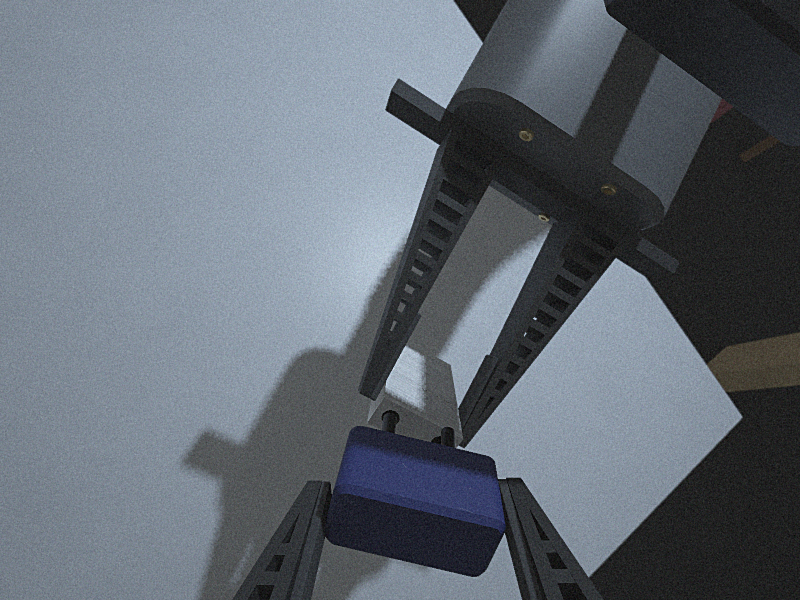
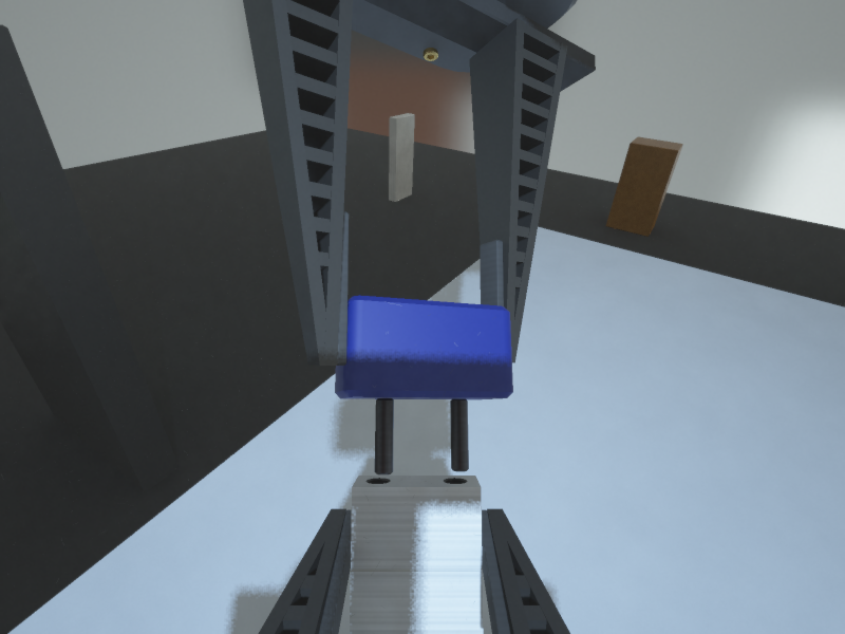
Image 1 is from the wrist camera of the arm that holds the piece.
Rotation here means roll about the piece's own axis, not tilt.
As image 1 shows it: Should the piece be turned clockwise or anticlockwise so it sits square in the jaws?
anticlockwise
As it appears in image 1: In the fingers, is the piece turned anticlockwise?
no
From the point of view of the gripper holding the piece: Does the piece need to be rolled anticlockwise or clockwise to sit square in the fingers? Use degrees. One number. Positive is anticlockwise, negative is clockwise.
15
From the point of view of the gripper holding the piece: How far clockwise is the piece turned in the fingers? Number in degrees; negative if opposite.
15
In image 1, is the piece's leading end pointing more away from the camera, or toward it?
away
